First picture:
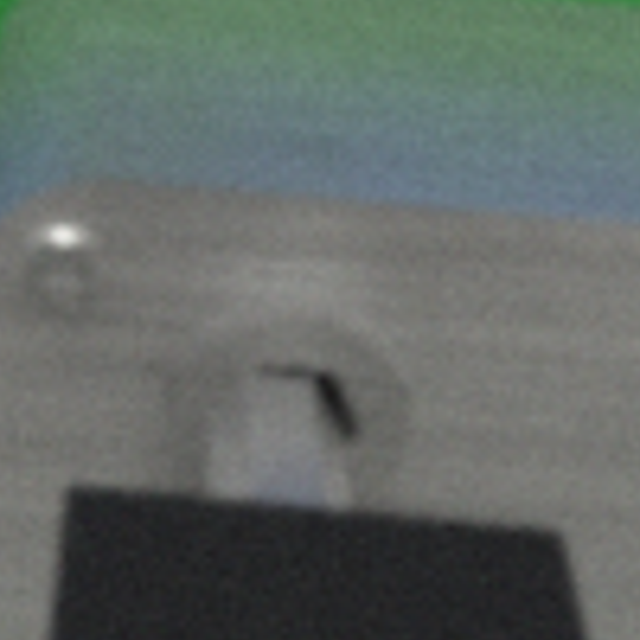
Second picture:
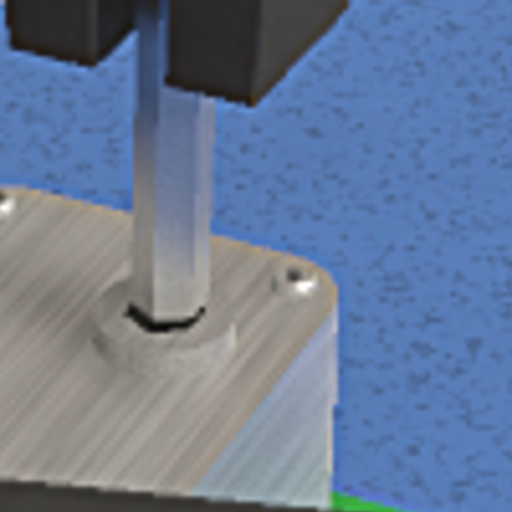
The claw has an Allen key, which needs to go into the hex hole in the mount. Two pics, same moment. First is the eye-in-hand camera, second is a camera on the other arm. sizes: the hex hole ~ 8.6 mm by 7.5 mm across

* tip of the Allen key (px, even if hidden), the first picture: [273, 423]
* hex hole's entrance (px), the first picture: [290, 423]
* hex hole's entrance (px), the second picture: [164, 311]
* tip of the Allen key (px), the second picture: [169, 304]
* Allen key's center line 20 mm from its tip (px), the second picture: [174, 136]
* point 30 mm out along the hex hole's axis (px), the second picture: [165, 56]
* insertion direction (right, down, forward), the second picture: [0.00, 0.85, 0.53]
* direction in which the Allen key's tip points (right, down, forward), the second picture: [-0.02, 0.85, 0.53]
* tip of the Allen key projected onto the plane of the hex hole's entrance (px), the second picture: [169, 306]
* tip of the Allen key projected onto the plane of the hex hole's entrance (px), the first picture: [273, 421]
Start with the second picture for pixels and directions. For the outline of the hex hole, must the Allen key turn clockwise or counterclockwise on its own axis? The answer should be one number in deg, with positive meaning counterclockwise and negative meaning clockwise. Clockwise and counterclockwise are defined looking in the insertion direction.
0
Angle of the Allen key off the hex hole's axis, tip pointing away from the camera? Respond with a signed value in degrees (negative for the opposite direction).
0
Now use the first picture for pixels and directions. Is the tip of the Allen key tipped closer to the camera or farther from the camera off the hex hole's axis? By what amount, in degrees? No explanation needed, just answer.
farther, 1 deg
